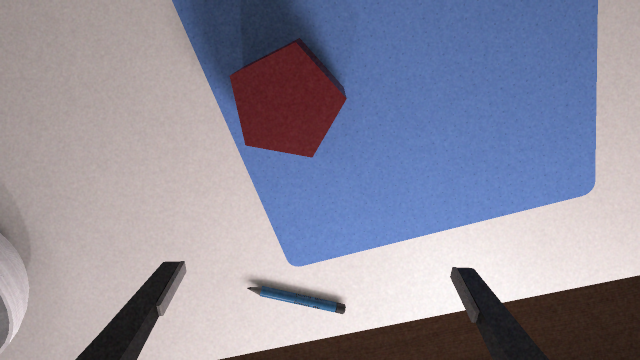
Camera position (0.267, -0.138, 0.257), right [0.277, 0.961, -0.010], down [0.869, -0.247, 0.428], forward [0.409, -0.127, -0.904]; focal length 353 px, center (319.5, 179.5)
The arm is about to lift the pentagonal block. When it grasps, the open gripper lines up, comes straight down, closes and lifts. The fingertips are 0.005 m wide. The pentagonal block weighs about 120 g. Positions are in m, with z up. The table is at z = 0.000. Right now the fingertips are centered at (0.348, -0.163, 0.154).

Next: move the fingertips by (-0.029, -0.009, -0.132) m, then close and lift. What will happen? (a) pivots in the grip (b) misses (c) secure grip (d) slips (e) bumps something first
c
